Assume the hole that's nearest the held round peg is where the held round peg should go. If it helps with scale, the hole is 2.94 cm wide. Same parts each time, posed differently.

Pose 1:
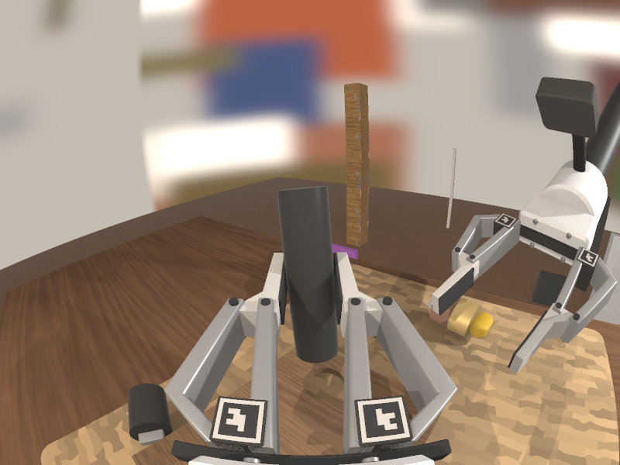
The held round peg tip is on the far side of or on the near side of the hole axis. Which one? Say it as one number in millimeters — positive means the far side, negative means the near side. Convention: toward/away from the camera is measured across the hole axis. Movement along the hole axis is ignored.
1.7
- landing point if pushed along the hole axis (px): (318, 381)

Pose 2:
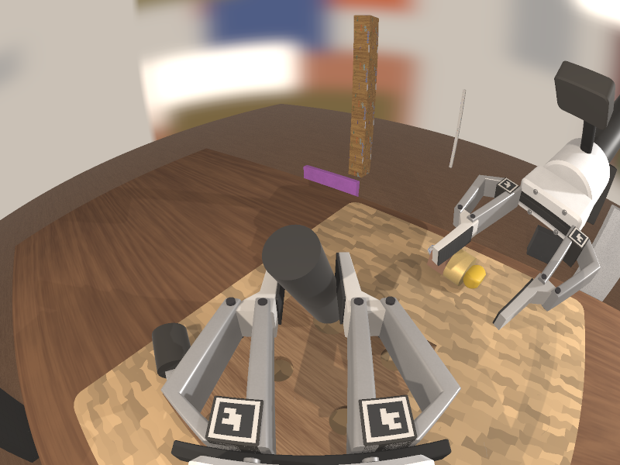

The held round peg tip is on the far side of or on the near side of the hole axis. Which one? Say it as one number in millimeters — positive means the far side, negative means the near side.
1.5
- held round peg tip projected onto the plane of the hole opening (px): (327, 317)

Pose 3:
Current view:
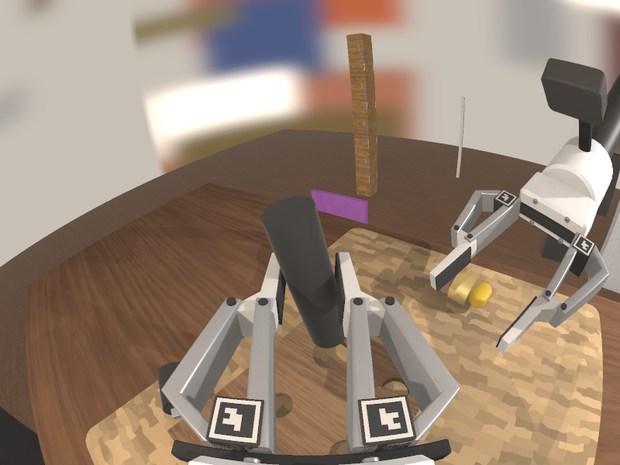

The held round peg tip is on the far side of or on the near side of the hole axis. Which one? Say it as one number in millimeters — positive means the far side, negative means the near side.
-2.3
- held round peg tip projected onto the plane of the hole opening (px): (331, 355)

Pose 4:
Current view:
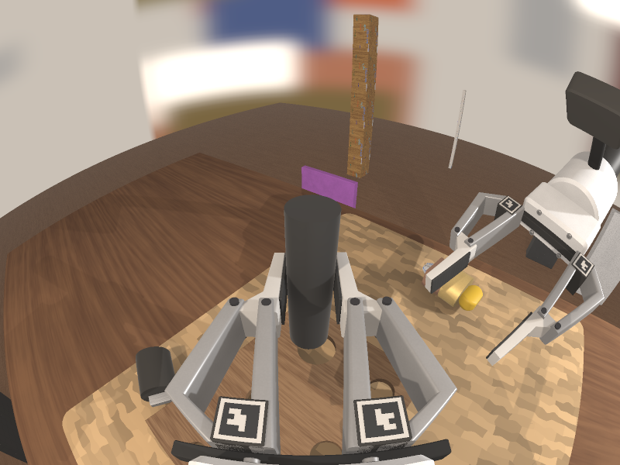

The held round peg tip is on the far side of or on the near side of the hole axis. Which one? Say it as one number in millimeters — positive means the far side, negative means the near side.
0.3
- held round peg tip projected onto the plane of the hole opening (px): (309, 347)

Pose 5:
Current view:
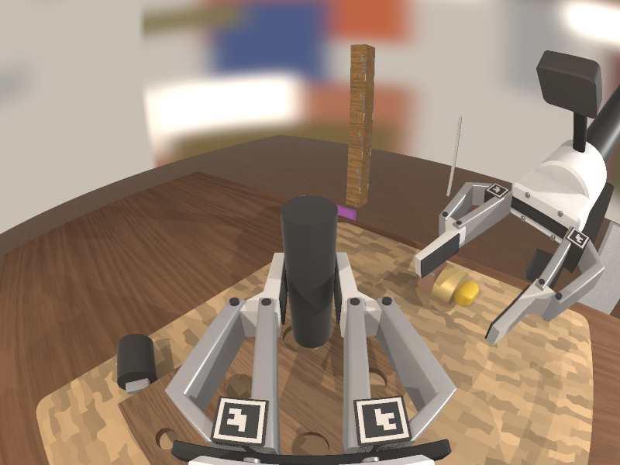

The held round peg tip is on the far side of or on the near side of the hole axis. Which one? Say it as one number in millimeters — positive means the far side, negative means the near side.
0.1
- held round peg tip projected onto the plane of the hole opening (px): (311, 336)

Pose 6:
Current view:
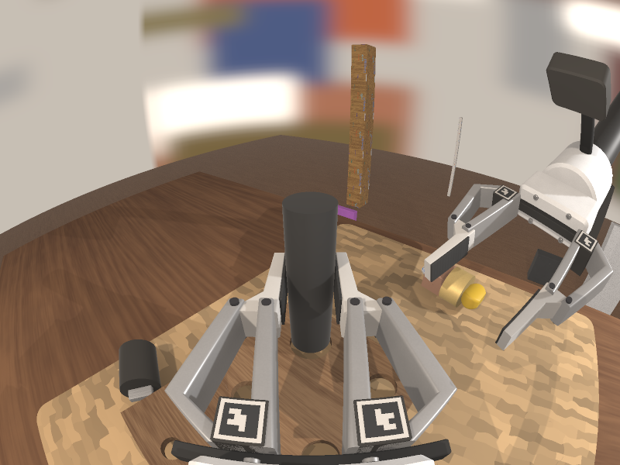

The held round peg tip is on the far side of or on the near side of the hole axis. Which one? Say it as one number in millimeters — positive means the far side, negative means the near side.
0.0
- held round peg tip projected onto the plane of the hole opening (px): (310, 342)

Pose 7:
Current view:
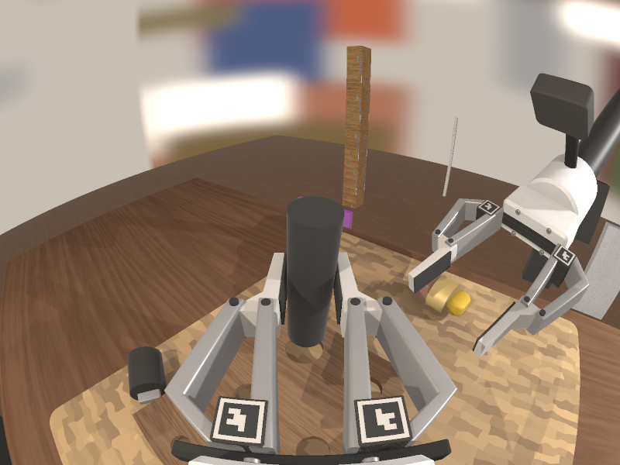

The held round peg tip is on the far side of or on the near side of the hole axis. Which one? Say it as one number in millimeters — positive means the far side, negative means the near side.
-2.1
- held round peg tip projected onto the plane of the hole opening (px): (306, 350)

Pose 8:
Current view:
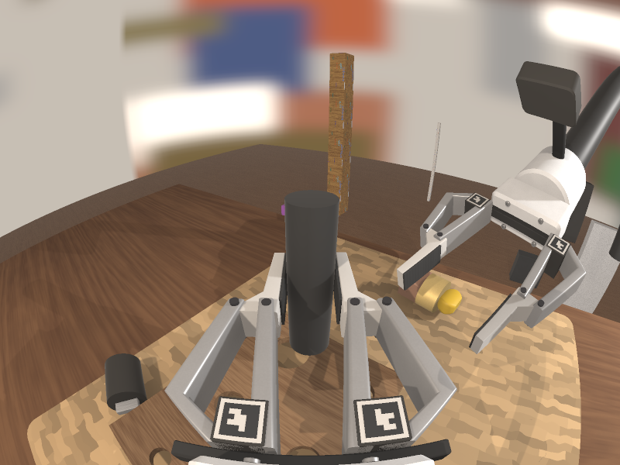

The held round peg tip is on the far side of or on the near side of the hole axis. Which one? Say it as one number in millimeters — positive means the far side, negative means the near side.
-2.7
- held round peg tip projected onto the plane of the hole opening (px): (309, 354)
